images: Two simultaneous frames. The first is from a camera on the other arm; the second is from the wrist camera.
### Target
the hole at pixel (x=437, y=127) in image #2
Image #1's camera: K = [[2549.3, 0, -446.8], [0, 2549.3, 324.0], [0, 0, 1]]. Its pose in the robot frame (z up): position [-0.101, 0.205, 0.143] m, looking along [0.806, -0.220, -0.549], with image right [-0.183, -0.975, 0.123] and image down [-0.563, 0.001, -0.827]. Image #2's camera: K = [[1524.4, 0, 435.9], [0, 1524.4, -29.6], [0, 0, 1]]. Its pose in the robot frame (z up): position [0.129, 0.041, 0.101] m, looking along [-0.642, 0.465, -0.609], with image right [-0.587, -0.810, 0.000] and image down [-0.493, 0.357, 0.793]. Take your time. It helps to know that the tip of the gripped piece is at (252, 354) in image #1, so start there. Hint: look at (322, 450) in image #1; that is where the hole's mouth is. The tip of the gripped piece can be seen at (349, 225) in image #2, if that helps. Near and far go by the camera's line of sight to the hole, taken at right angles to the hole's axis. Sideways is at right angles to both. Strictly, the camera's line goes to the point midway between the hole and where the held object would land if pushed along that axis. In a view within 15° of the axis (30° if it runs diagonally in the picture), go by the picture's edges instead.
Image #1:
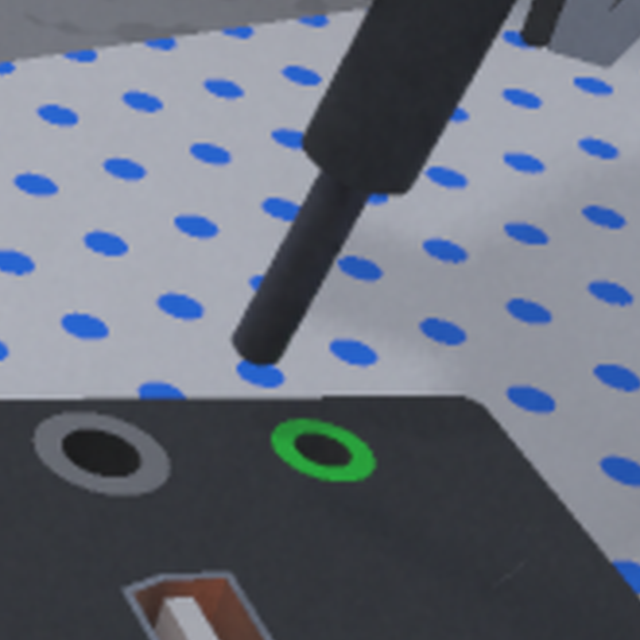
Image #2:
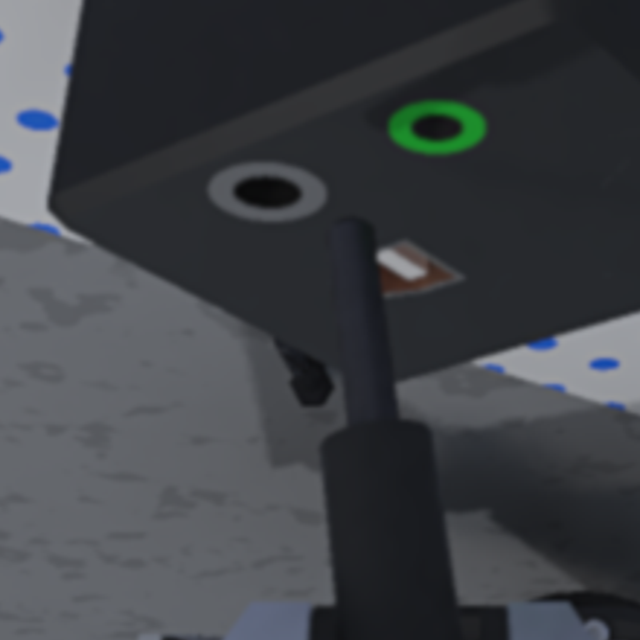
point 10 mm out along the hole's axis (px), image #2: (437, 236)
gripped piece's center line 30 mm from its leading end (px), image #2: (397, 610)
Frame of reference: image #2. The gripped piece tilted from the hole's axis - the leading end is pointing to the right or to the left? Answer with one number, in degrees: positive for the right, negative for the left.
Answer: -8
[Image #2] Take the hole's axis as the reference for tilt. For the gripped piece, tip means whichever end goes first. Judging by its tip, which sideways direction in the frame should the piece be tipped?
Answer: Right
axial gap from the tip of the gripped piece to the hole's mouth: 8 mm
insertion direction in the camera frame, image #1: [-0.12, 0.83, 0.55]
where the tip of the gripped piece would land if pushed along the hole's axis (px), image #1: (225, 435)
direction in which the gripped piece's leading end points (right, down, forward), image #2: [-0.15, -0.78, 0.61]
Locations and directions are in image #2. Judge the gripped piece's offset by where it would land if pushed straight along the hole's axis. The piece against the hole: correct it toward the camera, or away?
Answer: toward the camera
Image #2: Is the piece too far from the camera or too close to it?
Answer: Too far from the camera, by 3 mm.
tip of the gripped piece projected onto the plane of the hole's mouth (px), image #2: (352, 144)
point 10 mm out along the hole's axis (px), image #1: (361, 344)
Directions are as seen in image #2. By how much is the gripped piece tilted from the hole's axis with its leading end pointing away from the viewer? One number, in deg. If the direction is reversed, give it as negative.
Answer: 1
